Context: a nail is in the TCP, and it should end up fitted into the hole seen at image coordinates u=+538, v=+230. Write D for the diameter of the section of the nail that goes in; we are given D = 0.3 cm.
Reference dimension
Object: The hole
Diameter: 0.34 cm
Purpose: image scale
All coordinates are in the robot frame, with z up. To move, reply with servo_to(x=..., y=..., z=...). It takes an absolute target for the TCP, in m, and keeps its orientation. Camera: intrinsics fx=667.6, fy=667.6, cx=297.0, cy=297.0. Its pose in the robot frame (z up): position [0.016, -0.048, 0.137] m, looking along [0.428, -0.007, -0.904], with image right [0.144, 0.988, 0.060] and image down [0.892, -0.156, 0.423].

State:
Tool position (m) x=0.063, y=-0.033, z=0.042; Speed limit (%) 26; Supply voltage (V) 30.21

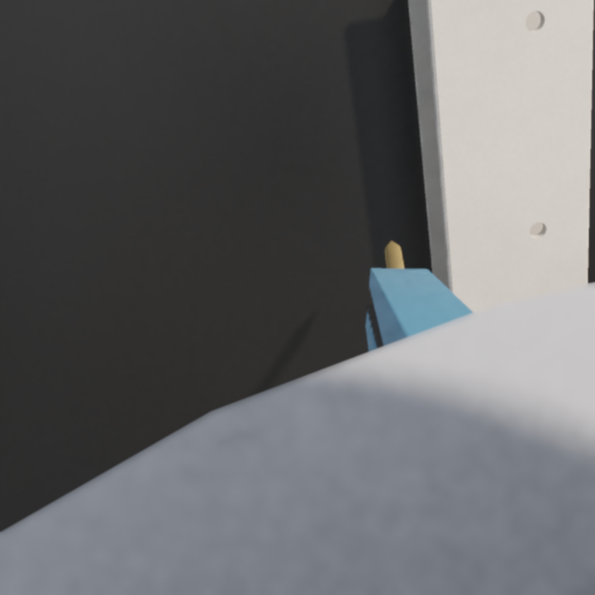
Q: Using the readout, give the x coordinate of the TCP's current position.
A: 0.063
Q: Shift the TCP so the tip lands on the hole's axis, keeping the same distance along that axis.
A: servo_to(x=0.067, y=-0.004, z=0.042)
